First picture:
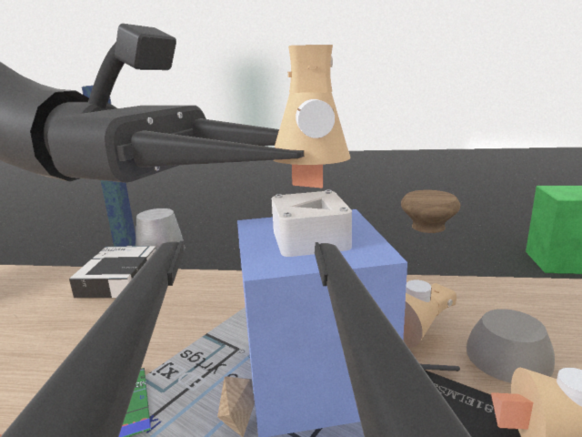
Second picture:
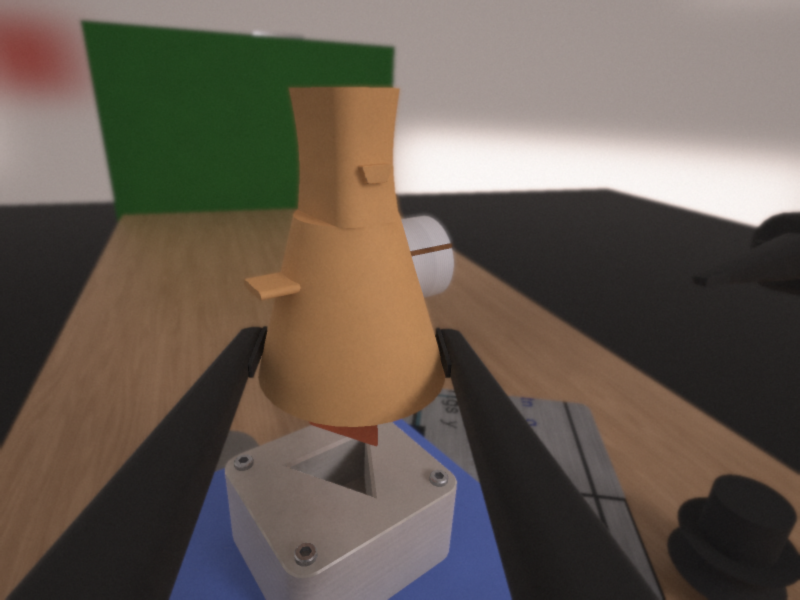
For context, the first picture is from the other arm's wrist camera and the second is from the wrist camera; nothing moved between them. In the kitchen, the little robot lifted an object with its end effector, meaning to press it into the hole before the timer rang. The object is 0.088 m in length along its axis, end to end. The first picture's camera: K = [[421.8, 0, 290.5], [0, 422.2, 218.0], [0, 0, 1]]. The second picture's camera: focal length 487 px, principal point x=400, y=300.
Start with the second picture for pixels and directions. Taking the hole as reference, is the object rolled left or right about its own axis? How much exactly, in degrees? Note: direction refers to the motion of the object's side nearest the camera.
4° left
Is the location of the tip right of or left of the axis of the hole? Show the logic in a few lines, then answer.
Tip at x=354, y=423, hole at x=342, y=461
Gap along the axis ≈ 15.0 mm
Pushed straight in, it lands at x=353, y=464
Its miss has a component of 11.2 px right
Scale that way ≈ 3.37 px/mm
Offset = 11.2 / 3.37 = 3.3 mm
So: right
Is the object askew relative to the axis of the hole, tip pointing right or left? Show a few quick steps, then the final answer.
Tip at x=354, y=423
50 mm back along its center line: x=348, y=255
If it were straight, that would be at x=356, y=256
The difference has a component of 7.9 px left
At about 4.1 px/mm, that's 7.9 / 4.1 = 1.9 mm
Its rear end leans asin(1.9 / 50) = 2° that way, so its tip points right
So: right
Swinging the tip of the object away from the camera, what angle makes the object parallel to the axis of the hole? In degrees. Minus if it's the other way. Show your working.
Tip at x=354, y=423
50 mm back along its center line: x=348, y=255
If it were straight, that would be at x=356, y=256
The difference has a component of 0.7 px away from the camera
At about 1.28 px/mm, that's 0.7 / 1.28 = 0.5 mm
Its rear end leans asin(0.5 / 50) = 1° that way, so its tip points towards the camera
So: 1
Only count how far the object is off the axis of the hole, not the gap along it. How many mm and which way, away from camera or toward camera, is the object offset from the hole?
1.4 mm toward the camera.
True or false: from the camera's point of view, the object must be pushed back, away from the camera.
True
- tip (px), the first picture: x=310, y=184
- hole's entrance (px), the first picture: x=314, y=204
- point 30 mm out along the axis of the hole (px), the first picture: x=313, y=161
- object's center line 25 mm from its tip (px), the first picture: x=310, y=147
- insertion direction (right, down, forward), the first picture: [0.04, 0.94, 0.34]
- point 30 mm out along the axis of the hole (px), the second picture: x=342, y=375
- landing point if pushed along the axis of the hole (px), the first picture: x=311, y=205
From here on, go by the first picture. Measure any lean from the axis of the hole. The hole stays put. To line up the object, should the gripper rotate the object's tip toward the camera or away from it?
Rotate the tip 2° away from the camera.
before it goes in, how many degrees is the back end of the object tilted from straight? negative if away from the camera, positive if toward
-2°
